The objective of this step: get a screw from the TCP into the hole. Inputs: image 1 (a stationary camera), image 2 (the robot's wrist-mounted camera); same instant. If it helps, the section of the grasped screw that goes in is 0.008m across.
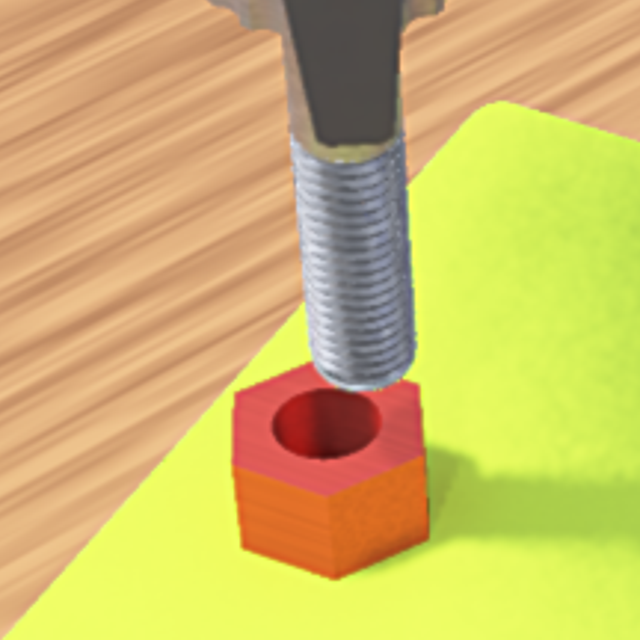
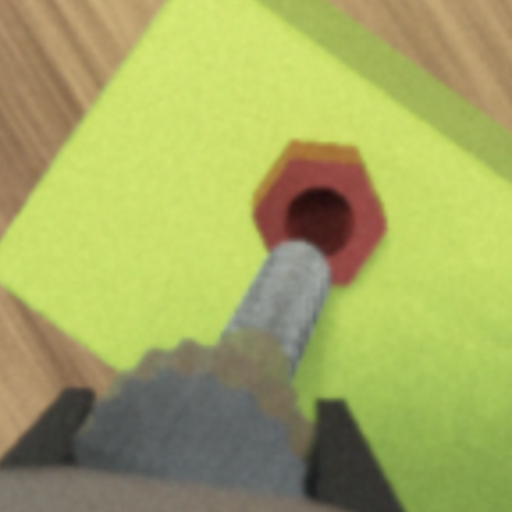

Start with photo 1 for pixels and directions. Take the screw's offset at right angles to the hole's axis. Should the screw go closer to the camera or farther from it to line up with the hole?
Farther
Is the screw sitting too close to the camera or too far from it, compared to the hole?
Too close
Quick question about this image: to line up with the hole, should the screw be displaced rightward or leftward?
It should be displaced leftward.
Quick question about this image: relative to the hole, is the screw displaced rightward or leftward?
It's displaced rightward.
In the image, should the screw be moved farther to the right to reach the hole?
No
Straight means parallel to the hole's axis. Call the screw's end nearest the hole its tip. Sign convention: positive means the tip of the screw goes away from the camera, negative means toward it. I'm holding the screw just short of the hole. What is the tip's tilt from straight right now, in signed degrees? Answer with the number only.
10
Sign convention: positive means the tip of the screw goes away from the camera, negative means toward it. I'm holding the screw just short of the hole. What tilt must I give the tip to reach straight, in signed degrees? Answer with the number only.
-10
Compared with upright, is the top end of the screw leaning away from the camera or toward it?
toward
